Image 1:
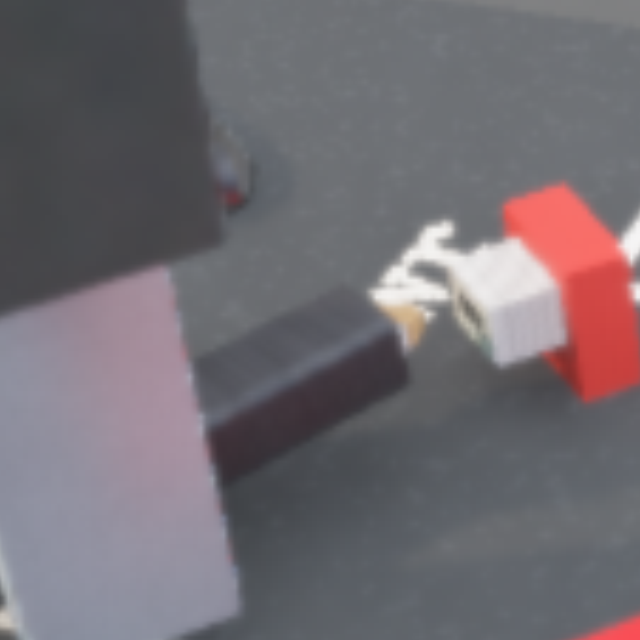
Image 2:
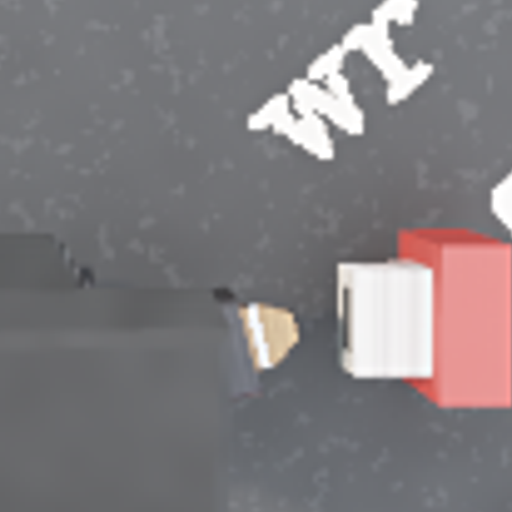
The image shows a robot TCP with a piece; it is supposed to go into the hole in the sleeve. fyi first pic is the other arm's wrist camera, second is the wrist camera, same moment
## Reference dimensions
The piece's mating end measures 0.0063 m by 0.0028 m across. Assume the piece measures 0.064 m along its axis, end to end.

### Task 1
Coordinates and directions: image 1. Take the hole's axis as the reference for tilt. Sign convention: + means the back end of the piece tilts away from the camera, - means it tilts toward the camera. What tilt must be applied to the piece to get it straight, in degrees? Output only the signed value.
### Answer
+11
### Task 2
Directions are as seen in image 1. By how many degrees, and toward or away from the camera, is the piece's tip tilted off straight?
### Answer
11 degrees, away from the camera.
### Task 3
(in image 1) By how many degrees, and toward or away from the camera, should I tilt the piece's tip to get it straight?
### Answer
11 degrees, toward the camera.
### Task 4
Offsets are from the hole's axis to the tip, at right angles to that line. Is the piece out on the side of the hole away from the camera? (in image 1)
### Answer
No
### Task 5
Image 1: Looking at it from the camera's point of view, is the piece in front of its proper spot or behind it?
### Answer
front
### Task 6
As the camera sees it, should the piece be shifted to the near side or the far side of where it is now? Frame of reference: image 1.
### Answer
the far side
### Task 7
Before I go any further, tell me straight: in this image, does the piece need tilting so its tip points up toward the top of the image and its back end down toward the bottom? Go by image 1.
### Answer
No
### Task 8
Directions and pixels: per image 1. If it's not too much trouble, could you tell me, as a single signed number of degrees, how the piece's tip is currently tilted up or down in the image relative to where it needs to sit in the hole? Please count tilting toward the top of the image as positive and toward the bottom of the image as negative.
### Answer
+8°
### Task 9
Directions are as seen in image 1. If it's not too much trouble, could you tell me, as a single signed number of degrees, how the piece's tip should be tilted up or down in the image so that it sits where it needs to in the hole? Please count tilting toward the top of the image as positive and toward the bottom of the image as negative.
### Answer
-8°
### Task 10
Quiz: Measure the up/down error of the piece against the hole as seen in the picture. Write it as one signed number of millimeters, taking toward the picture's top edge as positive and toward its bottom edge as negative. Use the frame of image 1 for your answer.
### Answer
+2 mm
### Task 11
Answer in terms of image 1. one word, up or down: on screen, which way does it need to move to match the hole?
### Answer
down
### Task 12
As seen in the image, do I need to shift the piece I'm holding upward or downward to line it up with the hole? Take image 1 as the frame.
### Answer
downward
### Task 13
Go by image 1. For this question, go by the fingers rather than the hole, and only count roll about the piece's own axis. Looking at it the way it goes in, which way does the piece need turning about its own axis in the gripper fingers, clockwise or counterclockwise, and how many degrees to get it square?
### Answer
10° clockwise
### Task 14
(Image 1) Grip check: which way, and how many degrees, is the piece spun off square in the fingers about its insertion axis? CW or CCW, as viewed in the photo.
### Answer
CCW 10°
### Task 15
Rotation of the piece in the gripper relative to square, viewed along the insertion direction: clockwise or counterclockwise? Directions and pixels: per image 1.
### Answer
Counterclockwise
